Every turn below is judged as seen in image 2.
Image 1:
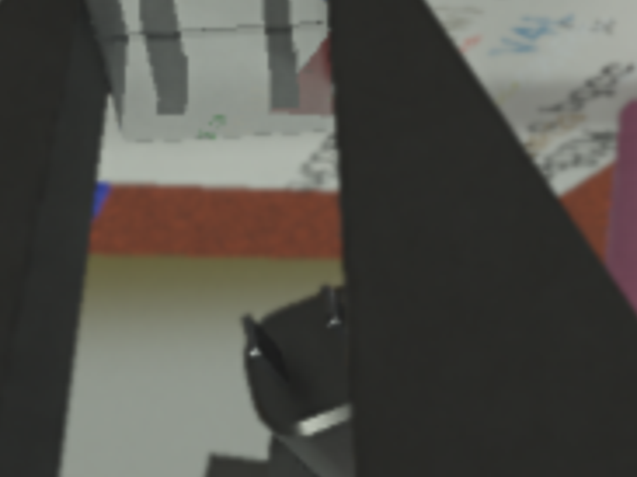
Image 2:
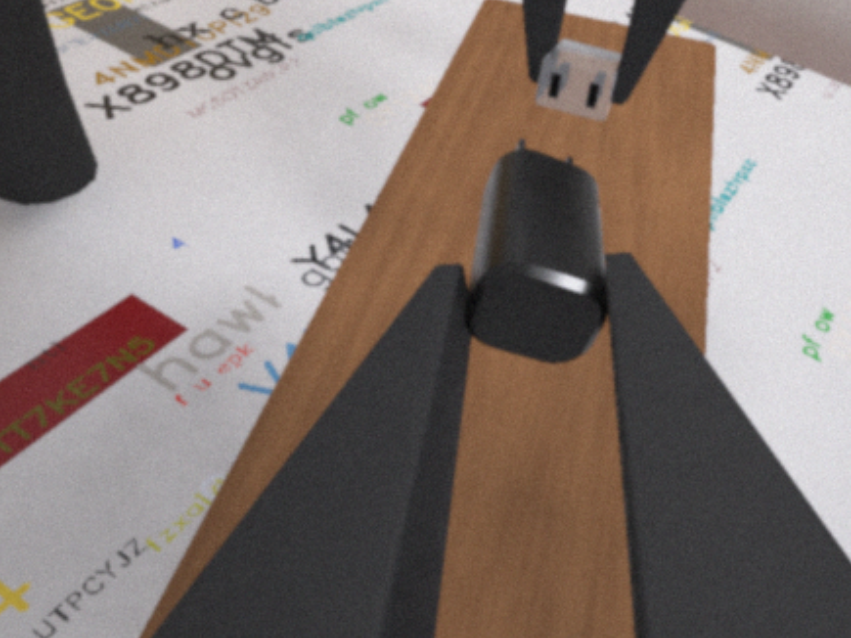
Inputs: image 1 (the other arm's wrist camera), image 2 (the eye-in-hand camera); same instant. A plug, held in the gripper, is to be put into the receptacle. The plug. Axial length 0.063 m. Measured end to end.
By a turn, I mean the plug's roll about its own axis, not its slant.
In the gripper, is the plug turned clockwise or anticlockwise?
clockwise

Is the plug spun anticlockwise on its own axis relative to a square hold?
no

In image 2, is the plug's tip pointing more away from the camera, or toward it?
away
